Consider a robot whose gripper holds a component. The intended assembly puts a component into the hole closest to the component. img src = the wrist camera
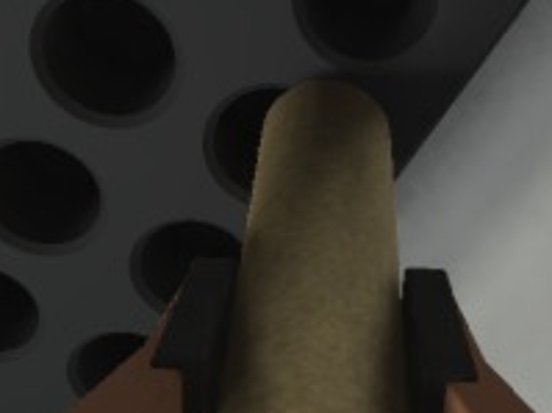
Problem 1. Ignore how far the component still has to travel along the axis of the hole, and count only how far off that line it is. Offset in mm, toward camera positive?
5.5 mm

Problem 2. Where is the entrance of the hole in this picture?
(274,149)

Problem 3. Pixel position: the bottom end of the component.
(326,136)

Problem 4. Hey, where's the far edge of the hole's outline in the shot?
(270,202)

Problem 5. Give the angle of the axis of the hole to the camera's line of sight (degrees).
28°

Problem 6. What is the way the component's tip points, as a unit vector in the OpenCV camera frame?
[-0.01, -0.59, 0.81]

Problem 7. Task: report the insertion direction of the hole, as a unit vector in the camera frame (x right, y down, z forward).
[-0.01, -0.59, 0.81]

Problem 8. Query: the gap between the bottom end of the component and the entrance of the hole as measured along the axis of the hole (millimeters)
2.4 mm

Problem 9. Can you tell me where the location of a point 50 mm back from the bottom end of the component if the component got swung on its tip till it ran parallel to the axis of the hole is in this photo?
(319,289)

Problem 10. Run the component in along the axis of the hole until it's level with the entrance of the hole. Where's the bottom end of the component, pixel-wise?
(327,130)

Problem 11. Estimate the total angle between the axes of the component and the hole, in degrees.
0°
